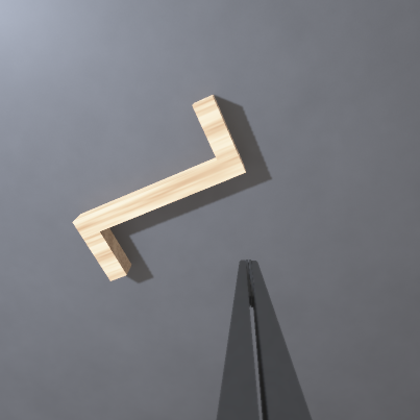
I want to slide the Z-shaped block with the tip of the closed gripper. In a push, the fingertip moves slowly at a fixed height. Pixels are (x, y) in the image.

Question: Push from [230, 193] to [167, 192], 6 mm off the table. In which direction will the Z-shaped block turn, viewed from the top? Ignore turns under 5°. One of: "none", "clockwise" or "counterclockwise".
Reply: counterclockwise
